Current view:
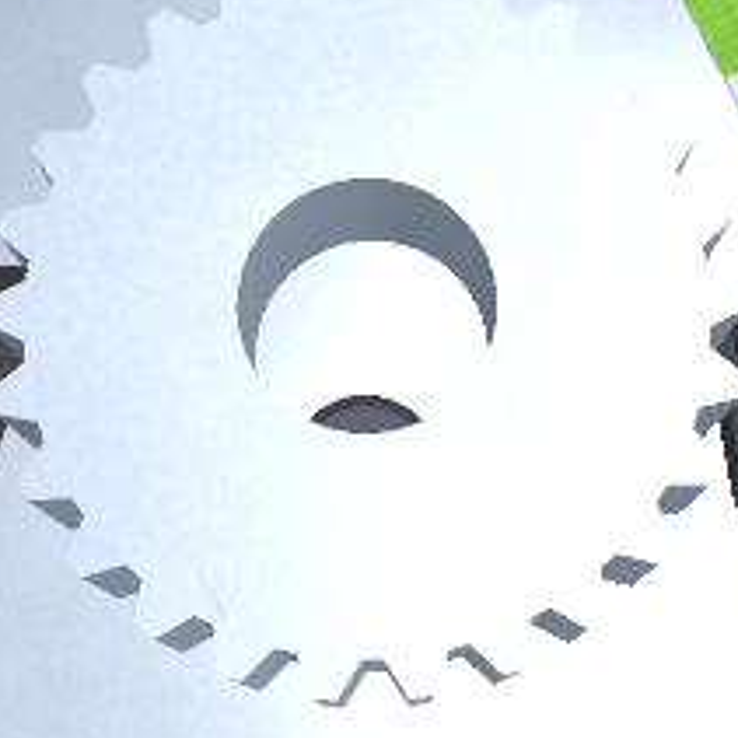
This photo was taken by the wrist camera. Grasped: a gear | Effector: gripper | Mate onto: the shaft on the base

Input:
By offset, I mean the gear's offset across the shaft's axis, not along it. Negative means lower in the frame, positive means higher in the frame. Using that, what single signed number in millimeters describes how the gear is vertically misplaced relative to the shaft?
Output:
+5.4 mm
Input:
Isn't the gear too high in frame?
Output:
Yes
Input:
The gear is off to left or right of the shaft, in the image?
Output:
Right
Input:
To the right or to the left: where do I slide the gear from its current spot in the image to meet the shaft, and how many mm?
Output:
To the left, 1.0 mm
